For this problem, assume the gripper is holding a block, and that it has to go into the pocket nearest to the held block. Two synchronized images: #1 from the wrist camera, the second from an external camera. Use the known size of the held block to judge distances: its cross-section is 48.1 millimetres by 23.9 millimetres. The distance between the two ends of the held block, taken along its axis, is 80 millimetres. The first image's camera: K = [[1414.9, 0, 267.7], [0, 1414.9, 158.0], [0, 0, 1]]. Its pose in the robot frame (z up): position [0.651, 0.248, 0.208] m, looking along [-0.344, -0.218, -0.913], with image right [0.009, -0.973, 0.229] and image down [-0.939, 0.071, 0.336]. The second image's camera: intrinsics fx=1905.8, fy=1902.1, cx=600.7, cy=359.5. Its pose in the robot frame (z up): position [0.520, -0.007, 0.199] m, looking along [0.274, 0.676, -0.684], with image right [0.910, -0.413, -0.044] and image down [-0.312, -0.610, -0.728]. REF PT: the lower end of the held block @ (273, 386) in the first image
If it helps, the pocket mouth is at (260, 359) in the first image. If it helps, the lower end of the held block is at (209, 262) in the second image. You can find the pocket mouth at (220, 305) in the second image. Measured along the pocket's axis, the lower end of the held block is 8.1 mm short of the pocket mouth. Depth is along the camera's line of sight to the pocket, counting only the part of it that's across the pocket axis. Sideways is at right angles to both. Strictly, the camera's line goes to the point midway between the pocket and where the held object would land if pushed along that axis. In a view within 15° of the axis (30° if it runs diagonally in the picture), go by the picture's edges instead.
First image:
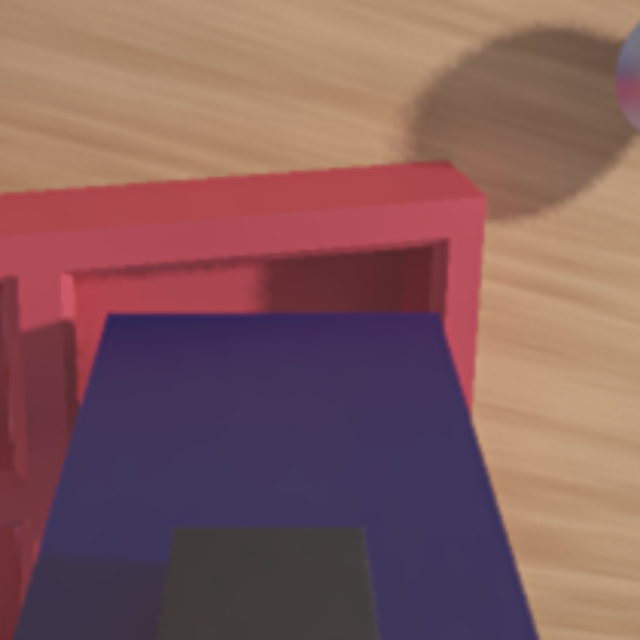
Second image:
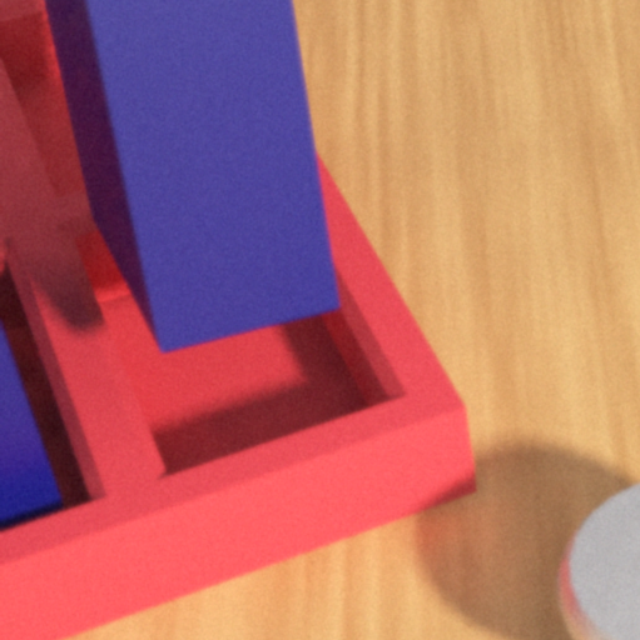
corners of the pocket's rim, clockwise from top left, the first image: (74, 282), (437, 250), (427, 428), (82, 468)
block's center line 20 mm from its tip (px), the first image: (273, 450)
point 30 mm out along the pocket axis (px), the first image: (310, 464)
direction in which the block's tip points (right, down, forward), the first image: [0.00, -0.27, 0.96]
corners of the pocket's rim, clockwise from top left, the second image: (69, 228), (268, 169), (389, 390), (164, 466)
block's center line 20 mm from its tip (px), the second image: (183, 129)
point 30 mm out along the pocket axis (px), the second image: (179, 135)
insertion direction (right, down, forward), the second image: [0.04, 0.73, 0.68]
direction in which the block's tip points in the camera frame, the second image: [0.07, 0.87, 0.49]
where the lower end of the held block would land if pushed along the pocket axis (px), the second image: (219, 305)
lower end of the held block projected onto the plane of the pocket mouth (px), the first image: (260, 360)
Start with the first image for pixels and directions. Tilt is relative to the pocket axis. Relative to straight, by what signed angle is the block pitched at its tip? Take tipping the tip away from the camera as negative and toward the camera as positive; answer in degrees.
-9°
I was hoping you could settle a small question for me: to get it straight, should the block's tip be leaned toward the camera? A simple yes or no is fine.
Yes
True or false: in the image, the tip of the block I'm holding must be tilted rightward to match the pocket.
False
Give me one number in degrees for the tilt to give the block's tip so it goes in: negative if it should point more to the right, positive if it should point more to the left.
+10°
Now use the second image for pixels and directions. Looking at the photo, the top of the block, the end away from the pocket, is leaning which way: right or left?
right
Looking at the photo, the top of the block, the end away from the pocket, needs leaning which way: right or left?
left
